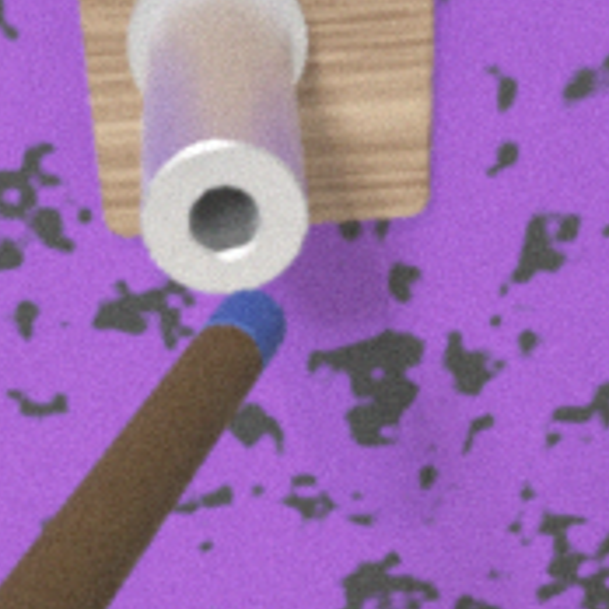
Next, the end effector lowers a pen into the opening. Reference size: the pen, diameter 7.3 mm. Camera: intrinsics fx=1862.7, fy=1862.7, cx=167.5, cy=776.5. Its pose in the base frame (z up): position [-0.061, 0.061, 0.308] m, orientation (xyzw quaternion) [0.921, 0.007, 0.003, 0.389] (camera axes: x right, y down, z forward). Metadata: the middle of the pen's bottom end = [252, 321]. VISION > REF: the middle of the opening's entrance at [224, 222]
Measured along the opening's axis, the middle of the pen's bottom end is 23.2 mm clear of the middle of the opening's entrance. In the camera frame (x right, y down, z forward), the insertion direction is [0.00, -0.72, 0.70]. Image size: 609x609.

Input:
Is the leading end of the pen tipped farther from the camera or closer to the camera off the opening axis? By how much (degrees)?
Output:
15° farther

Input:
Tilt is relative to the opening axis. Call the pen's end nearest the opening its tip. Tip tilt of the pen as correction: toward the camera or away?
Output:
As correction, the tip should be tilted 15° toward the camera.

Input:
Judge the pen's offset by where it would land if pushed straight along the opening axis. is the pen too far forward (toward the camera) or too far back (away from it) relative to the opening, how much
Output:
too far forward, 2 mm

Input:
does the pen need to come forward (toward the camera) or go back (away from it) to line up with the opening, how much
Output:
back, 2 mm

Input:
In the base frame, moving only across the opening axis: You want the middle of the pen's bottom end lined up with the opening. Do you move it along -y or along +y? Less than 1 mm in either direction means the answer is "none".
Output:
-y

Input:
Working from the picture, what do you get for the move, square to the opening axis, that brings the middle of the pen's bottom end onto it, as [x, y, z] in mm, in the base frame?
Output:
[-2.2, -2.2, 0.0]

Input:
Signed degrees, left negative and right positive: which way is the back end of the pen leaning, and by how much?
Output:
-14°

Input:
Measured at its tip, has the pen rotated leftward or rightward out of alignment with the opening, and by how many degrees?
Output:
Rightward, 14°

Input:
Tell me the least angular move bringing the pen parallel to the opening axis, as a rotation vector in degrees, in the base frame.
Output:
[13, 16, 0]

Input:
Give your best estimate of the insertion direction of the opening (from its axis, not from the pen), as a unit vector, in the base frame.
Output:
[0.00, 0.00, -1.00]

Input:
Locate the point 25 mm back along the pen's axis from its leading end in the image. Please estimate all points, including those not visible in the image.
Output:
[188, 410]

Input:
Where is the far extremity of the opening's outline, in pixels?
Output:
[226, 254]

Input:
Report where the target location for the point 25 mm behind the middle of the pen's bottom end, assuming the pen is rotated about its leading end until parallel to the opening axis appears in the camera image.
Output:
[261, 474]

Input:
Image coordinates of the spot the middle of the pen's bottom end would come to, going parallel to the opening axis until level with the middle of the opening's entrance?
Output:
[246, 203]
